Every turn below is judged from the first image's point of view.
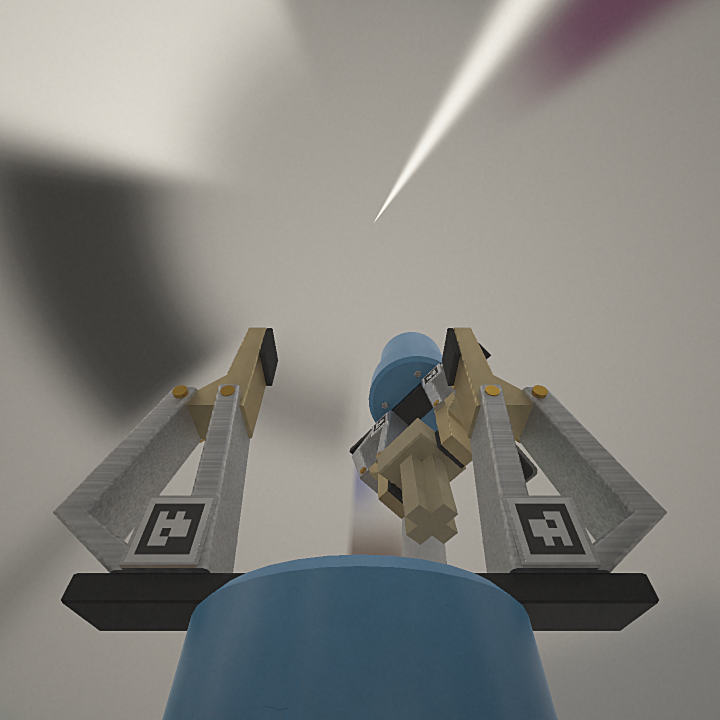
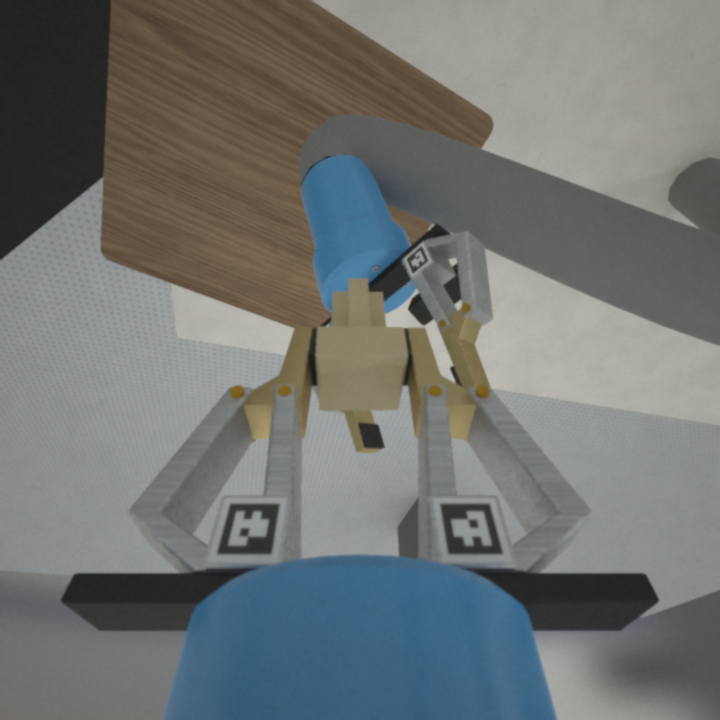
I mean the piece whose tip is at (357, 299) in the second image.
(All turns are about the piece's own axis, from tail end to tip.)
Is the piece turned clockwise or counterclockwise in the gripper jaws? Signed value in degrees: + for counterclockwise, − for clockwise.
2.0
